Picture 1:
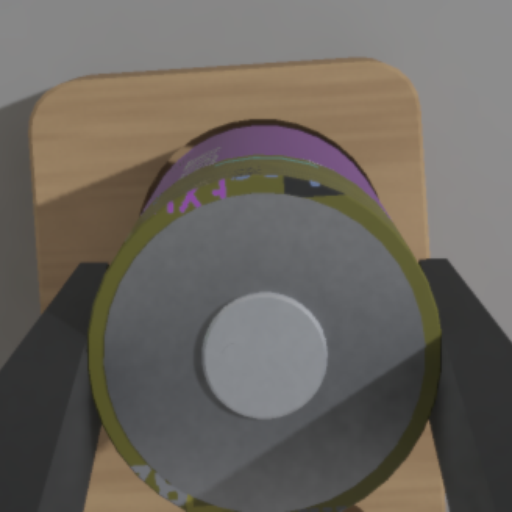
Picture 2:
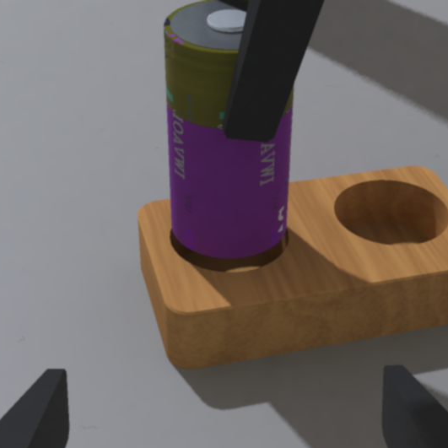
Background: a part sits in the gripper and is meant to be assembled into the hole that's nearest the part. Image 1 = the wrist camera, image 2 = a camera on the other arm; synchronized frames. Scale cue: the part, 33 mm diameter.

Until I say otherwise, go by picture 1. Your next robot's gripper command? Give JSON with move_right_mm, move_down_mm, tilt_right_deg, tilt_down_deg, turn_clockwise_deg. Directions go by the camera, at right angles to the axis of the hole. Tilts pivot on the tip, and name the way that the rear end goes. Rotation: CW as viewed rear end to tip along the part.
{"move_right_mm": -0.3, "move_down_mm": 0.1, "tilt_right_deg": 0, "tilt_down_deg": 0, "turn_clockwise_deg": 0}
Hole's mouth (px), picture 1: [261, 244]
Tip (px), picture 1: [263, 248]
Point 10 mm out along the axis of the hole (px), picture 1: [261, 256]
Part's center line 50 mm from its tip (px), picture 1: [264, 328]
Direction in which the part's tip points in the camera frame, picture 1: [-0.01, -0.03, 1.00]
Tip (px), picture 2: [228, 223]
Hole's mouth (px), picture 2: [229, 234]
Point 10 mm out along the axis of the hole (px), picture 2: [229, 206]
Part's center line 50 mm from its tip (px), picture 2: [230, 64]
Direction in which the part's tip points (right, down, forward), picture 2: [-0.01, 0.80, 0.60]
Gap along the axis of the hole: 3.7 mm
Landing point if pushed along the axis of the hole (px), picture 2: [228, 234]
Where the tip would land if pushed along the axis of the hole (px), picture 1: [263, 243]
